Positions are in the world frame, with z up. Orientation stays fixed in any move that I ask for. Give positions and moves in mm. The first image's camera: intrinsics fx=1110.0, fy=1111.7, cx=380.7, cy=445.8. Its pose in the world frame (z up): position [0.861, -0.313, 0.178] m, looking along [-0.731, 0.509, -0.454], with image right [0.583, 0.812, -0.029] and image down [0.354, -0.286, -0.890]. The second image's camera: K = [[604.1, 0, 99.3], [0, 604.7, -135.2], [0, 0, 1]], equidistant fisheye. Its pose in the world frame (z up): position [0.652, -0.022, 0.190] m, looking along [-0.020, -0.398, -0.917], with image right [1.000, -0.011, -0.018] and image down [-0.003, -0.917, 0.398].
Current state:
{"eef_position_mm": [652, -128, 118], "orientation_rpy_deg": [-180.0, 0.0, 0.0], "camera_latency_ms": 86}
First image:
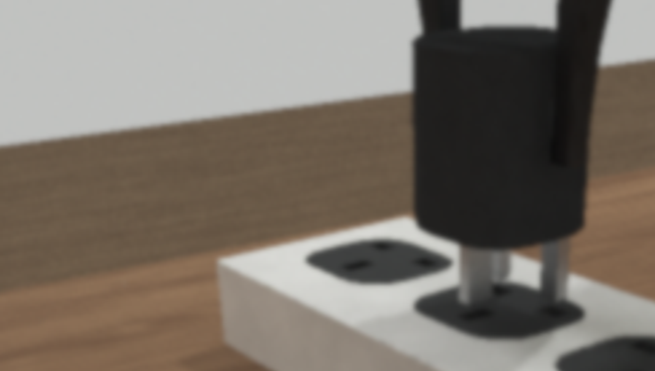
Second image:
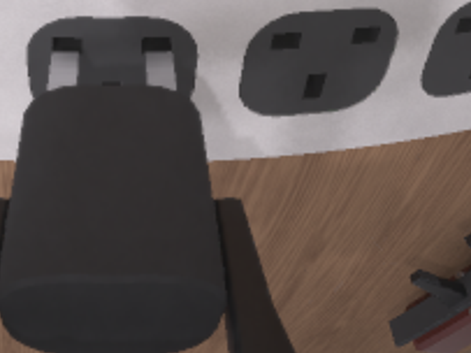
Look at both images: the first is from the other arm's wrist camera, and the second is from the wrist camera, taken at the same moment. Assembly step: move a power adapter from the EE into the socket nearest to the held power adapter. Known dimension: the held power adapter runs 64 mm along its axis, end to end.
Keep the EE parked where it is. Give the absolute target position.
[652, -128, 118]
